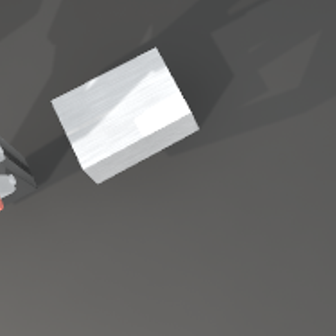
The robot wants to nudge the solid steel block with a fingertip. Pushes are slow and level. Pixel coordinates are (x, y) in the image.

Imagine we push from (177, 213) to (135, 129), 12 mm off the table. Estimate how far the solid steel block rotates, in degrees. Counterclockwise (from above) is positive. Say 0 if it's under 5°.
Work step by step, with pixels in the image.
In the image, it goes mostly up.
The center of mass is at (127, 115).
The push's line passes through the center of mass.
Pushing up, through the center of mass, slides it with almost no turn.
Answer: 0
